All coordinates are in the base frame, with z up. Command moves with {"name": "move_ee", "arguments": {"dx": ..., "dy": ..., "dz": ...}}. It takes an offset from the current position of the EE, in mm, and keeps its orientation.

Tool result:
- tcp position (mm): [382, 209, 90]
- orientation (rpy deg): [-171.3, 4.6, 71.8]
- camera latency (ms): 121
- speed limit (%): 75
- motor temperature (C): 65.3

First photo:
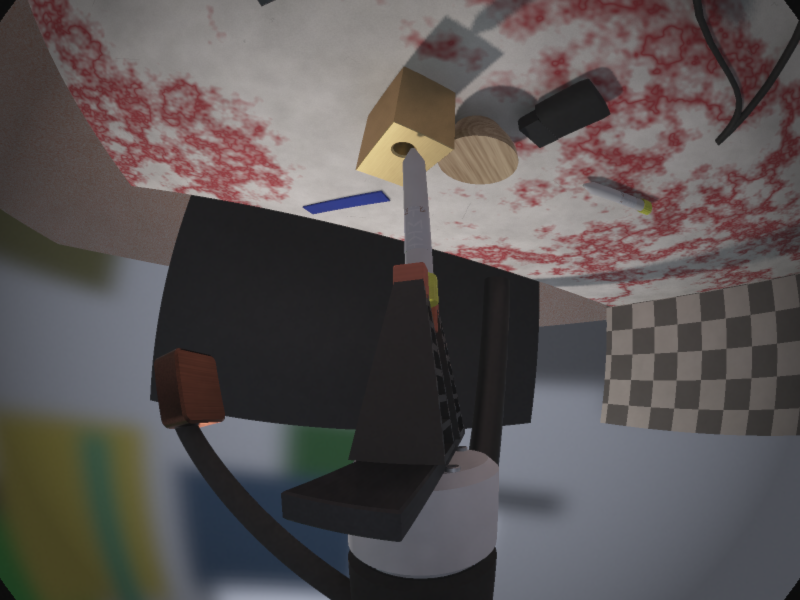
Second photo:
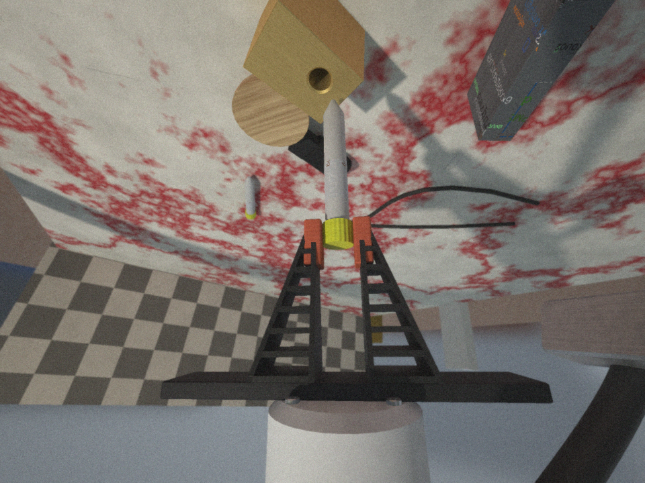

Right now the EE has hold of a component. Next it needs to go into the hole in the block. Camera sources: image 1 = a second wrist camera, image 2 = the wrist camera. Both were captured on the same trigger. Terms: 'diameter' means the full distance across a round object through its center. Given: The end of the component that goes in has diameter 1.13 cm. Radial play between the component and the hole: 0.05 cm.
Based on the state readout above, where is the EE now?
[382, 209, 90]

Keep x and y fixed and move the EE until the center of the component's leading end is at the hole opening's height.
{"name": "move_ee", "arguments": {"dx": 0, "dy": 0, "dz": -6}}

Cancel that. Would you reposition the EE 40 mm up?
{"name": "move_ee", "arguments": {"dx": 0, "dy": 0, "dz": 40}}
